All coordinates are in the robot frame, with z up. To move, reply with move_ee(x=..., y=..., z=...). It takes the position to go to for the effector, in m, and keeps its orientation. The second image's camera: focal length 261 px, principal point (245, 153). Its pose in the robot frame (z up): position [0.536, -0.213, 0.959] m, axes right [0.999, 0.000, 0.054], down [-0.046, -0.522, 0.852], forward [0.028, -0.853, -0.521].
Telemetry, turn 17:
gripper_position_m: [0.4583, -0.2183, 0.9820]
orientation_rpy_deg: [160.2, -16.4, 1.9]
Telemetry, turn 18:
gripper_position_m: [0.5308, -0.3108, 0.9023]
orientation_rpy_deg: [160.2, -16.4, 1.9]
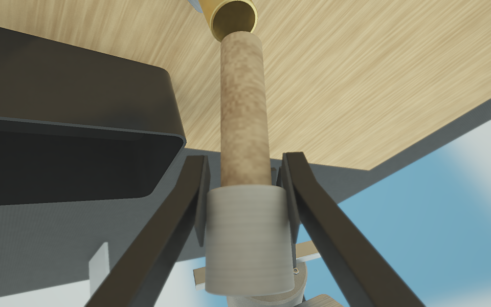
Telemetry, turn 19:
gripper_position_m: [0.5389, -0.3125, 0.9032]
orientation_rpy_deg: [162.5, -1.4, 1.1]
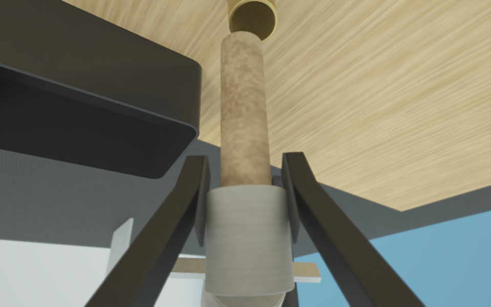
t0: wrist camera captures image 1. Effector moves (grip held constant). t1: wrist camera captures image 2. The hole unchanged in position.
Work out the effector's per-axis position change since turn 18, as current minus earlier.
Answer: [0.0081, -0.0017, 0.0009]
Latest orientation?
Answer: [162.5, -1.4, 1.1]
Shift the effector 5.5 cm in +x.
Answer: move_ee(x=0.5939, y=-0.3125, z=0.9032)
